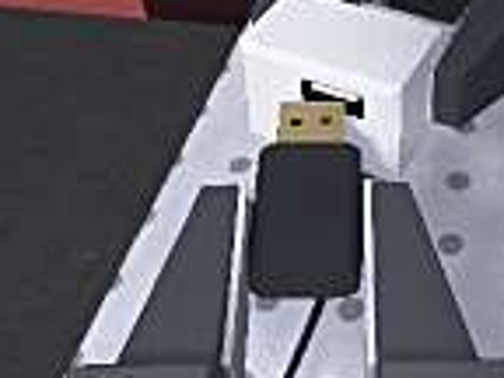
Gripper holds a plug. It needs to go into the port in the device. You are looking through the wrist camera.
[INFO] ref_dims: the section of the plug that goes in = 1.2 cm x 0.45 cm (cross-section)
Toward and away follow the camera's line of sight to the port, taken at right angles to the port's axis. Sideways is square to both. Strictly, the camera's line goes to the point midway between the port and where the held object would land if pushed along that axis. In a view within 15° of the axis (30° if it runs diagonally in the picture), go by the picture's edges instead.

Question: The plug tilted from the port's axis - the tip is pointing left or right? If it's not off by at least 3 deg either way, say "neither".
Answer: Left

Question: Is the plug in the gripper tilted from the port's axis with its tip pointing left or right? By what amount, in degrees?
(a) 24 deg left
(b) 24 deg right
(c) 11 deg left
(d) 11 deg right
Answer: a

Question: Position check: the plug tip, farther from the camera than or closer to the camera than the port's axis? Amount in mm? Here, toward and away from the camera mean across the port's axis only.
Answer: 2.6 mm farther

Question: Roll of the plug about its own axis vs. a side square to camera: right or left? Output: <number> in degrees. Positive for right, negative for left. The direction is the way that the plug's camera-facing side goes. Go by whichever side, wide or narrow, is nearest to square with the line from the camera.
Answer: -4
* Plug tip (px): (312, 109)
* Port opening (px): (332, 98)
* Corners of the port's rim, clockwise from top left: (302, 79), (362, 97), (362, 118), (303, 99)
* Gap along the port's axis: 2.8 mm
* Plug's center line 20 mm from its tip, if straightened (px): (255, 181)
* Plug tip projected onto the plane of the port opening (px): (320, 100)
